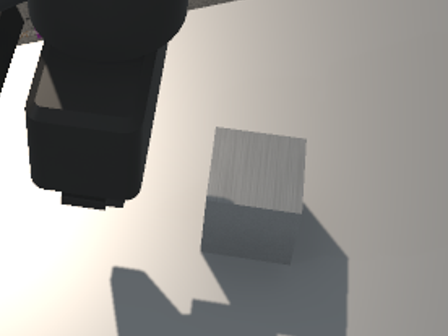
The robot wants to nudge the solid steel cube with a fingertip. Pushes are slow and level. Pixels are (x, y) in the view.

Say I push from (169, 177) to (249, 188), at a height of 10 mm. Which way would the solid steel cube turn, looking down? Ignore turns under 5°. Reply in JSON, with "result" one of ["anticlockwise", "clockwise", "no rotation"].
{"result": "clockwise"}
